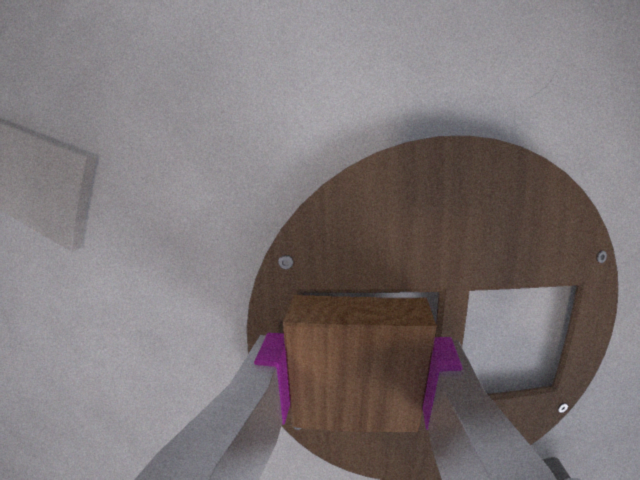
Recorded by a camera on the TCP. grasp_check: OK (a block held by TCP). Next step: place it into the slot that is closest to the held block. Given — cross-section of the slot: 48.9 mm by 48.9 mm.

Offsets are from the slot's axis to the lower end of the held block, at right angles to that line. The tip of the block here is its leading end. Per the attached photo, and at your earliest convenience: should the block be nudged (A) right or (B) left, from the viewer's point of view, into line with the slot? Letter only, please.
A
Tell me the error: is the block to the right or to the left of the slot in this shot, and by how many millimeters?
To the left, 4.2 millimeters
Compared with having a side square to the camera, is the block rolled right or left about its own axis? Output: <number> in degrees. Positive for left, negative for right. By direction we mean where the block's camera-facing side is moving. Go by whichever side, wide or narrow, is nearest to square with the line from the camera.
0
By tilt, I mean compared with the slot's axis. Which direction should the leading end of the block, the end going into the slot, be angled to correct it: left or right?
left
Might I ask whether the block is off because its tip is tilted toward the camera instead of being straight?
Yes
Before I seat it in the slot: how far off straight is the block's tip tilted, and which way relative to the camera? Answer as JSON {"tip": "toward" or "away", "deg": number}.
{"tip": "toward", "deg": 4}
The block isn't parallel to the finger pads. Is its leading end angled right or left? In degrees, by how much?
0°
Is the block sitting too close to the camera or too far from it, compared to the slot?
Too close
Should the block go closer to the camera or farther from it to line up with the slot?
Farther
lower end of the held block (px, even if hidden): (358, 350)
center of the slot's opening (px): (370, 354)
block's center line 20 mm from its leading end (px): (357, 385)
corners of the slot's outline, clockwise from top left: (302, 294), (440, 293), (427, 402), (308, 403)
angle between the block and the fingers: 0°
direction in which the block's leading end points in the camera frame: [0.11, -0.30, 0.95]
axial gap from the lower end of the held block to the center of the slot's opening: 2.1 mm
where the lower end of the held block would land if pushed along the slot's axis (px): (358, 347)
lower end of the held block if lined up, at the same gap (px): (370, 357)
